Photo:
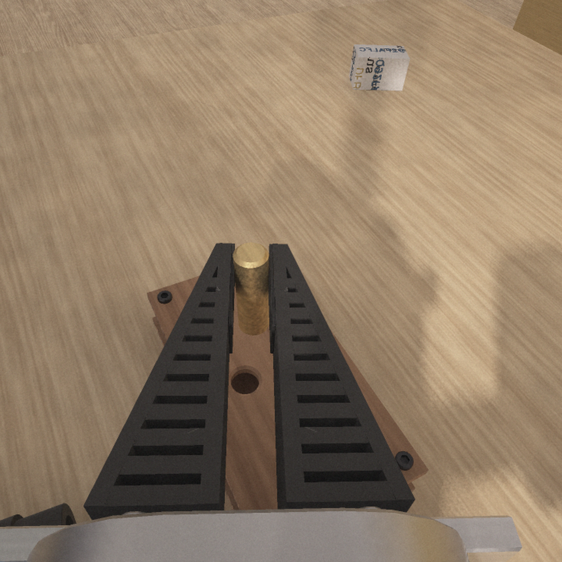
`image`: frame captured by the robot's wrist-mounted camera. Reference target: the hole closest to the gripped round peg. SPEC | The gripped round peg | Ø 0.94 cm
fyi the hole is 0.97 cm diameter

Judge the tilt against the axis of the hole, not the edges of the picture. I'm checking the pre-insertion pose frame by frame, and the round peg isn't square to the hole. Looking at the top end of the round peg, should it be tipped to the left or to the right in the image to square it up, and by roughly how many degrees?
To the right, about 2°

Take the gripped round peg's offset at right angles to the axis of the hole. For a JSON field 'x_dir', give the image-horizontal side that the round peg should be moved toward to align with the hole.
left

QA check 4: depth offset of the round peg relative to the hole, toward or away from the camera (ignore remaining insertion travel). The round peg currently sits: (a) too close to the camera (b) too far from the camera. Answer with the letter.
b

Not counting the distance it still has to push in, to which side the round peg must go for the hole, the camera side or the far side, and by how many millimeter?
To the camera side, 3.9 mm.

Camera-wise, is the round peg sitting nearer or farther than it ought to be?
farther
